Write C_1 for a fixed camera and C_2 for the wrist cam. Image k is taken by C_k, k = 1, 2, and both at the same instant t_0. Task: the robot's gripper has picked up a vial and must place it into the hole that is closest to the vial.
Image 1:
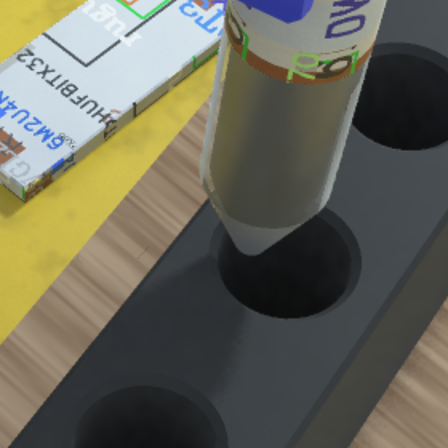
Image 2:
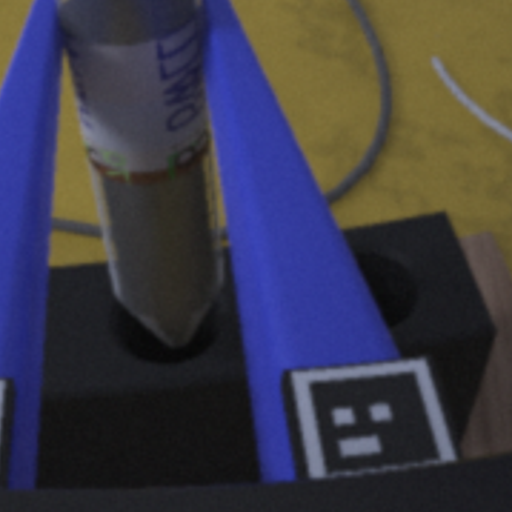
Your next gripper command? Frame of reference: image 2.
Swing the vial's tail end 2° toward the viewer, pivoting on its lower end. Shift the vial 1.6 mm to the left and 7.8 mm away from the viewer. Then slide it straight in.

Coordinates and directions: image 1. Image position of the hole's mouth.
[285, 256]

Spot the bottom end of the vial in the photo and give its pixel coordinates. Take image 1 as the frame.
[250, 242]

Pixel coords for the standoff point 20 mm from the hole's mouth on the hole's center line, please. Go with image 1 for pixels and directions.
[295, 200]

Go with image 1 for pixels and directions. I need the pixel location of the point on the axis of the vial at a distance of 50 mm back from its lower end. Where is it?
[285, 90]

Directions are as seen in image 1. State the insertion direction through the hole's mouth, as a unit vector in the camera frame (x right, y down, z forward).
[-0.08, 0.55, 0.83]

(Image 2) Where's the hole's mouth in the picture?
[168, 317]

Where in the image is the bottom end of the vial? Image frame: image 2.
[177, 337]

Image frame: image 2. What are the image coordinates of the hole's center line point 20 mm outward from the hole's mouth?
[162, 270]

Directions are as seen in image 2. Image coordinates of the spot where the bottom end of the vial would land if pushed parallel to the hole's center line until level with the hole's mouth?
[177, 339]

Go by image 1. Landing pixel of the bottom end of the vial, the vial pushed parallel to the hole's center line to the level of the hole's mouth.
[250, 244]
